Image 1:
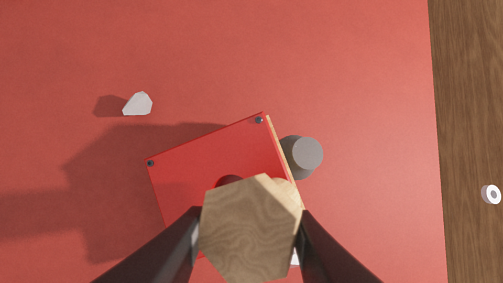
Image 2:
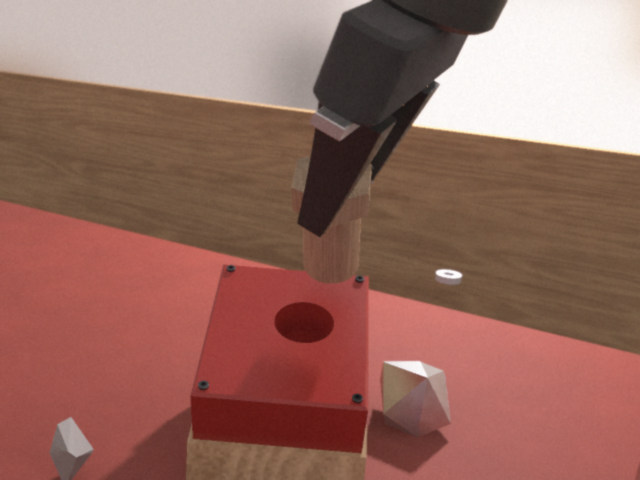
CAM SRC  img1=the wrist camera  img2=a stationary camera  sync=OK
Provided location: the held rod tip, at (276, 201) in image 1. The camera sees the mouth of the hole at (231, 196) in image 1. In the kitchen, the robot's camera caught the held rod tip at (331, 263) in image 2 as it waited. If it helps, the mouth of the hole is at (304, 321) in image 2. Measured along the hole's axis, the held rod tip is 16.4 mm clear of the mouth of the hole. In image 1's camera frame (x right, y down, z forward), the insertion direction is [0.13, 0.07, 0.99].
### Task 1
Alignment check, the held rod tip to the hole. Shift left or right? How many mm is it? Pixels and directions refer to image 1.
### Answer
left, 34.1 mm

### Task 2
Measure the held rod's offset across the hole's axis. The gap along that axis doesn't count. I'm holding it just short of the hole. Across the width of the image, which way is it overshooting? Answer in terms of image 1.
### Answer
To the right.

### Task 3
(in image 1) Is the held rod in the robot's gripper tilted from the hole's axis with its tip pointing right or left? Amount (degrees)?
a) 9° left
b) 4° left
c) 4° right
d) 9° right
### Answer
d
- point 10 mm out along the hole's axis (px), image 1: (227, 198)
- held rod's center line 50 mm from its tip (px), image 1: (253, 222)
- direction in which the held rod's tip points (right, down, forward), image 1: [0.29, 0.06, 0.96]
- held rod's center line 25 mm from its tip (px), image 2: (331, 231)
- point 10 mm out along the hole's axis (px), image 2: (305, 308)
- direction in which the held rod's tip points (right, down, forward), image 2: [0.00, 0.70, 0.71]
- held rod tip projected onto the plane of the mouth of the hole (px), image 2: (328, 285)
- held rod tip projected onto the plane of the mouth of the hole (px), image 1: (277, 197)

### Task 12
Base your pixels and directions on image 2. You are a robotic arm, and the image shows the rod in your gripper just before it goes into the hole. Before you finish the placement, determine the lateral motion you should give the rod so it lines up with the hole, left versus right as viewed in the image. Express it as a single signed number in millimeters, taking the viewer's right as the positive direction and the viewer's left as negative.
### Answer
-12.0 mm
